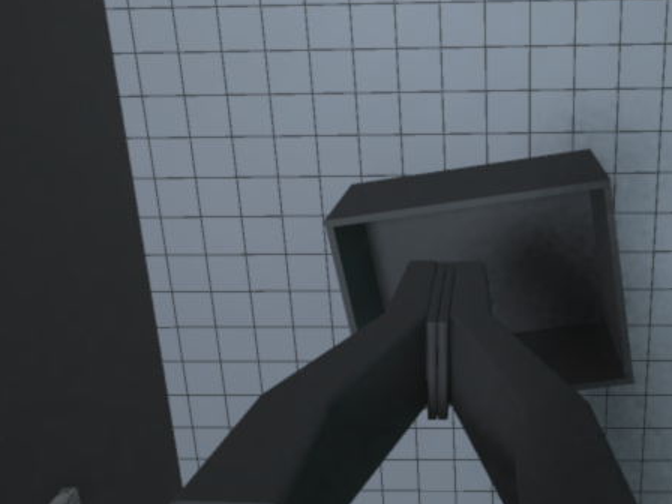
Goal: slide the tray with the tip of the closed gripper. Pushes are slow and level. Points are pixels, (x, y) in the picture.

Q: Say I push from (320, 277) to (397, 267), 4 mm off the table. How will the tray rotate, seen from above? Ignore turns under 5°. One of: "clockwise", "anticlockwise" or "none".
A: none
